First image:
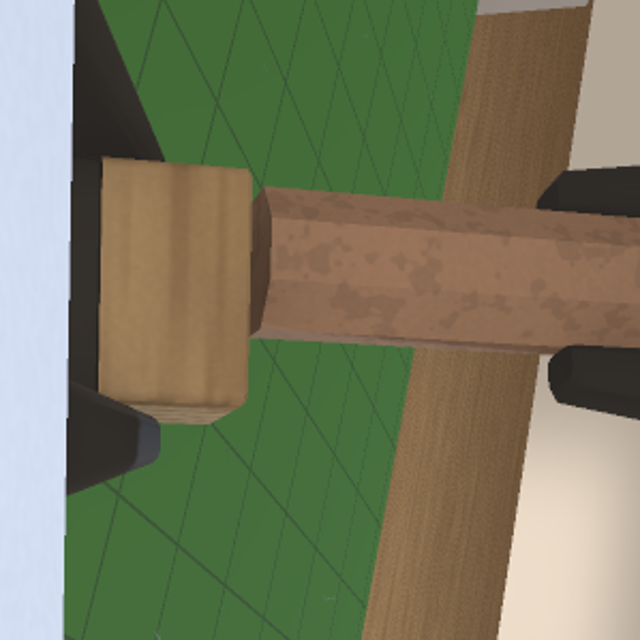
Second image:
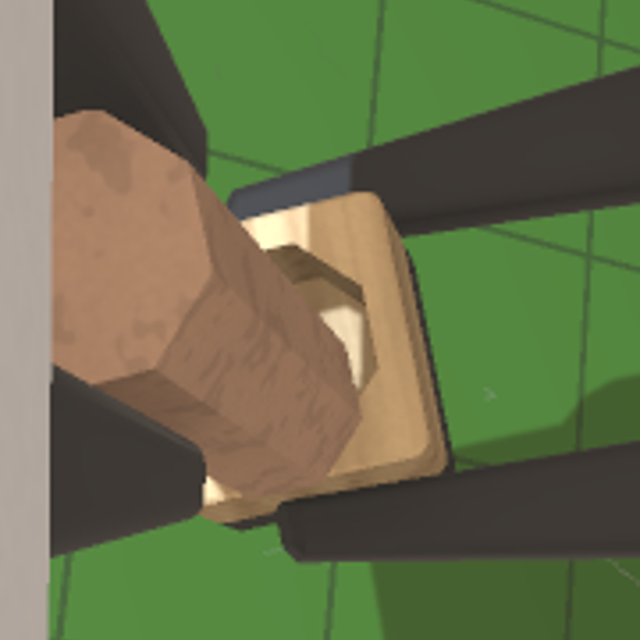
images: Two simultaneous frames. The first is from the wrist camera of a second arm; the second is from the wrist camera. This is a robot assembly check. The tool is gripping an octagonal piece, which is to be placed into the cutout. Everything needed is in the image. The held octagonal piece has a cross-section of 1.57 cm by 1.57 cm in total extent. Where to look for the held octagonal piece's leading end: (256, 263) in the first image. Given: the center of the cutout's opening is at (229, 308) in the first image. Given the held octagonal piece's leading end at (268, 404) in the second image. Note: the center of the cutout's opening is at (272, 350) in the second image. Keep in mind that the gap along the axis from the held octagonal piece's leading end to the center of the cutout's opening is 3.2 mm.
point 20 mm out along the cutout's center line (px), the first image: (398, 318)
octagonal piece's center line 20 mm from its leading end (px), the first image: (423, 275)
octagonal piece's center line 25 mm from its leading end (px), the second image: (201, 352)
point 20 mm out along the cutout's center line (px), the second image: (222, 304)
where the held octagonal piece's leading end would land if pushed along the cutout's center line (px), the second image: (275, 410)
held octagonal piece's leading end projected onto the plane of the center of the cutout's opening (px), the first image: (228, 262)
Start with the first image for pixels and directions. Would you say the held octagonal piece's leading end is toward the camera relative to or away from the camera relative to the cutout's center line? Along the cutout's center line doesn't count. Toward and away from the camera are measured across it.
away
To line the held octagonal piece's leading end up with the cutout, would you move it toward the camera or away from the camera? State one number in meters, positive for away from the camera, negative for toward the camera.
-0.0020
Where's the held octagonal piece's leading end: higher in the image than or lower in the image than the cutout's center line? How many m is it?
higher, 0.0050 m
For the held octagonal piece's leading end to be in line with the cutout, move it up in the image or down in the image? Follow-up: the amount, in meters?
down, 0.0050 m
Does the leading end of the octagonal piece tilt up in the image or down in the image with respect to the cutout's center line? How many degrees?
0°
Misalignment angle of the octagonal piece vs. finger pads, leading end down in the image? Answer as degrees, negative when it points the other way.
0
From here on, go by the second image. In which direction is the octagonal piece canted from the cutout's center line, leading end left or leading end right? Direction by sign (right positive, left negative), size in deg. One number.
0
